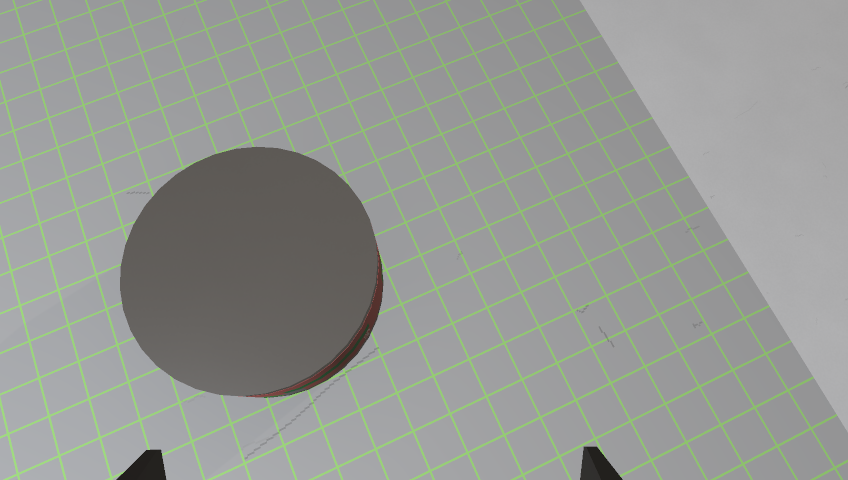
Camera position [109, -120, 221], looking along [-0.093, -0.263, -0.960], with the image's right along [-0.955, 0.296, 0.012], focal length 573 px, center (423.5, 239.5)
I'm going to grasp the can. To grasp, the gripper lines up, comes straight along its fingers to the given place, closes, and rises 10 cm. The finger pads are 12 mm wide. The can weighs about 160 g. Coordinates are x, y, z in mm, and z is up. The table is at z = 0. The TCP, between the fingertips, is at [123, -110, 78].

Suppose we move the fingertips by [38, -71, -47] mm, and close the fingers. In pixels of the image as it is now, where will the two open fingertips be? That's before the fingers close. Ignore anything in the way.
[71, 271] and [360, 270]

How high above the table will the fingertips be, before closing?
31 mm

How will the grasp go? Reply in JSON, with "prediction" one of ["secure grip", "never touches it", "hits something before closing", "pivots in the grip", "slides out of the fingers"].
{"prediction": "hits something before closing"}
